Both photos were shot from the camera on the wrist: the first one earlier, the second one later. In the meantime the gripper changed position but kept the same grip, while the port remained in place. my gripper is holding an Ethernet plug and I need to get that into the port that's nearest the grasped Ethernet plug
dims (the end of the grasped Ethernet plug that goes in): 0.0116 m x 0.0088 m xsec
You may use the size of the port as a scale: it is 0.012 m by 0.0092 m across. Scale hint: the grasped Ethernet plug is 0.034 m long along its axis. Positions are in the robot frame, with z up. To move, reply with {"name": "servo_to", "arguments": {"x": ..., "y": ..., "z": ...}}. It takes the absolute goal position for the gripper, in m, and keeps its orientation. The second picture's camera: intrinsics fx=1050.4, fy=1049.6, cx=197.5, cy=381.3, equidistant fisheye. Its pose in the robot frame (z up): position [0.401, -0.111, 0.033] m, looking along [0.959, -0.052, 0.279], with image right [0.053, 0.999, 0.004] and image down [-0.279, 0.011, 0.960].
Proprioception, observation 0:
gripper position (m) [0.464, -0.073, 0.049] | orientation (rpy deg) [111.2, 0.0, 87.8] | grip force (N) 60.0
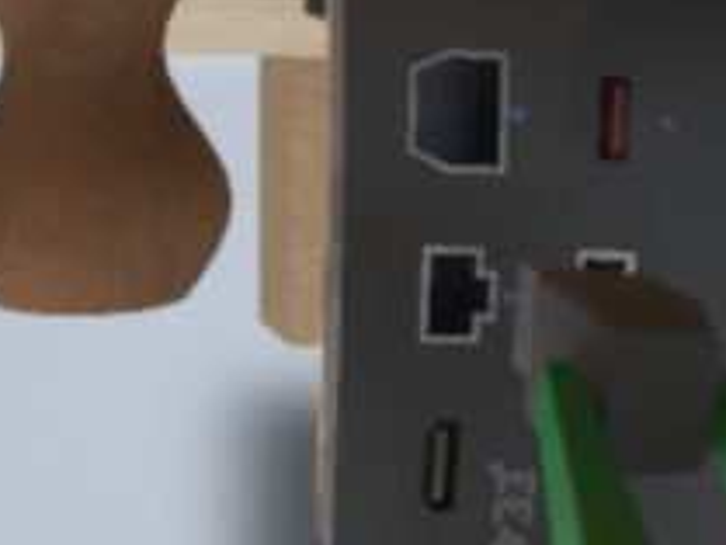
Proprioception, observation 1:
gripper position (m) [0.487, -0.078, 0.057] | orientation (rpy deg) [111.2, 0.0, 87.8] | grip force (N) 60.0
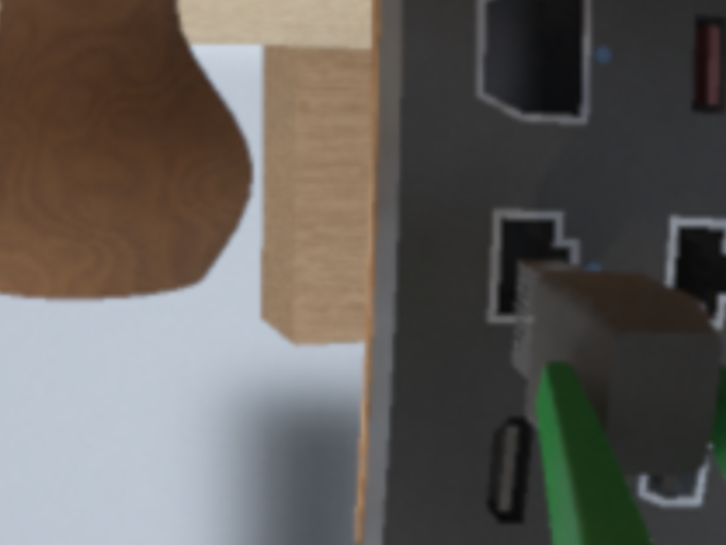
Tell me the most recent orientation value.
[111.2, 0.0, 87.8]
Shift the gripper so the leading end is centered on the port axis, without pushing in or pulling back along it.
{"name": "servo_to", "arguments": {"x": 0.487, "y": -0.077, "z": 0.054}}
